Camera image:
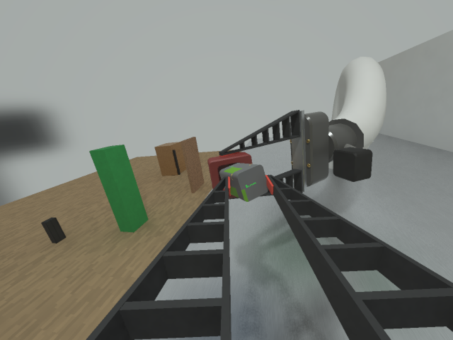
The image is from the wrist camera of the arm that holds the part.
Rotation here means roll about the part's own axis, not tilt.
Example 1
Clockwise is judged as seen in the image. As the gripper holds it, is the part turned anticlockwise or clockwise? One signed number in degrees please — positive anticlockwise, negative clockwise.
17

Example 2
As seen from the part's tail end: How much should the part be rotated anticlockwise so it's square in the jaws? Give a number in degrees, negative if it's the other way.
-17

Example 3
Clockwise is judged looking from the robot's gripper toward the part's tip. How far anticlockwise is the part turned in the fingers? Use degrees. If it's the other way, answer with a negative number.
17
